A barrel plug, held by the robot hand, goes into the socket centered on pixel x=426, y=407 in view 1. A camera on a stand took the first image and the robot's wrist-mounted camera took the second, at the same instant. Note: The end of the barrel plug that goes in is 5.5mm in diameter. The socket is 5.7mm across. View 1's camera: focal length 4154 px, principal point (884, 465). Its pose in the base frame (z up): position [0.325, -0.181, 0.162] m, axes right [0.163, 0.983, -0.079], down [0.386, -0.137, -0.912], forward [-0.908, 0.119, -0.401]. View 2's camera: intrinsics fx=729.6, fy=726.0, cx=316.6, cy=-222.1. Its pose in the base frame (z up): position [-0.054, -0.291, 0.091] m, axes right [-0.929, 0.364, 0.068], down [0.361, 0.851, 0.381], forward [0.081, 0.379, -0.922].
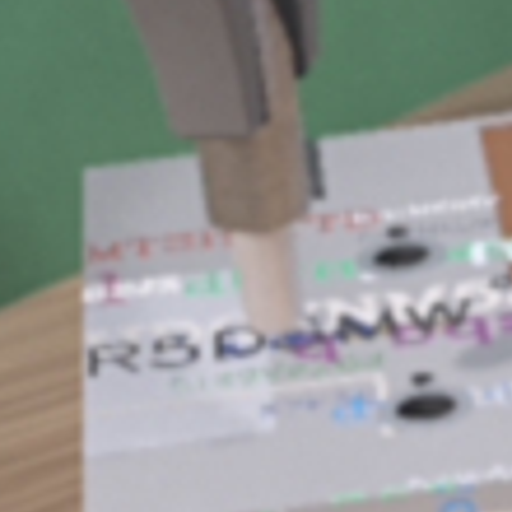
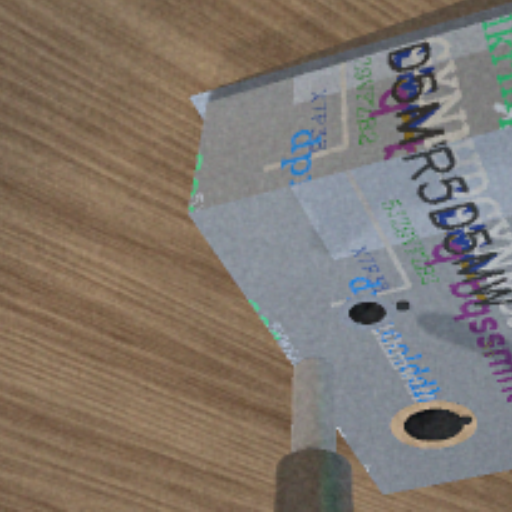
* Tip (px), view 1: (276, 326)
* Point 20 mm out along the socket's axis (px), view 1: (399, 205)
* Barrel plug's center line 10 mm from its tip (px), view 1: (260, 221)
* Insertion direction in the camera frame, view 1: [0.07, 0.88, 0.47]
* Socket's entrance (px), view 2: (367, 312)
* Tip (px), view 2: (314, 363)
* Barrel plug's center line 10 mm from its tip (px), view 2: (313, 459)
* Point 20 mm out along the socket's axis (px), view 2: (377, 481)
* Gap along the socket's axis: 12 mm
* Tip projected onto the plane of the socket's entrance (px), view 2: (314, 272)
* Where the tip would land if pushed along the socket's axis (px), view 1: (294, 445)

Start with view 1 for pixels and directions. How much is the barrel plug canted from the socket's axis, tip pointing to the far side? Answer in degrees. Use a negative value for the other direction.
0

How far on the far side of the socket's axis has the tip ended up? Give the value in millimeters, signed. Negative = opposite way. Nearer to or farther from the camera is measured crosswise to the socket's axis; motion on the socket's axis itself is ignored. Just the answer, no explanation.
-4

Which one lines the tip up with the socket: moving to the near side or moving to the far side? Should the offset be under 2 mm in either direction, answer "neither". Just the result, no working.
Far side

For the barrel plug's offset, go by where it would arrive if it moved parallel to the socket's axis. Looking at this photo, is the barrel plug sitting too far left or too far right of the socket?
It's sitting too far left.

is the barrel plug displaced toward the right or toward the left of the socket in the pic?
toward the left

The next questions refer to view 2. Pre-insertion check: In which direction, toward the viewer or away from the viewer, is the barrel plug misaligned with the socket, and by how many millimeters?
Toward the viewer, 10 mm

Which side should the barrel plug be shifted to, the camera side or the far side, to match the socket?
The far side, 10 mm.
